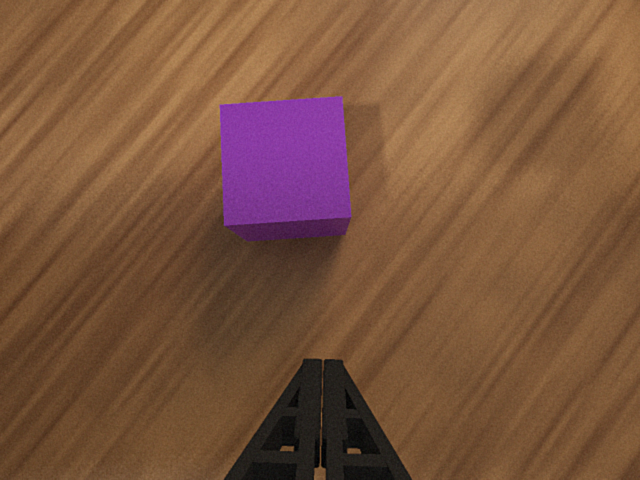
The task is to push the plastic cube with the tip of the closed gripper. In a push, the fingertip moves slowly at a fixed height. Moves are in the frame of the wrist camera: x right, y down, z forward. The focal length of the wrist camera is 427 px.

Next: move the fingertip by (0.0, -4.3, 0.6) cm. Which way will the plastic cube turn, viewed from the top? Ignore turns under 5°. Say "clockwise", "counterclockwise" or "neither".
counterclockwise
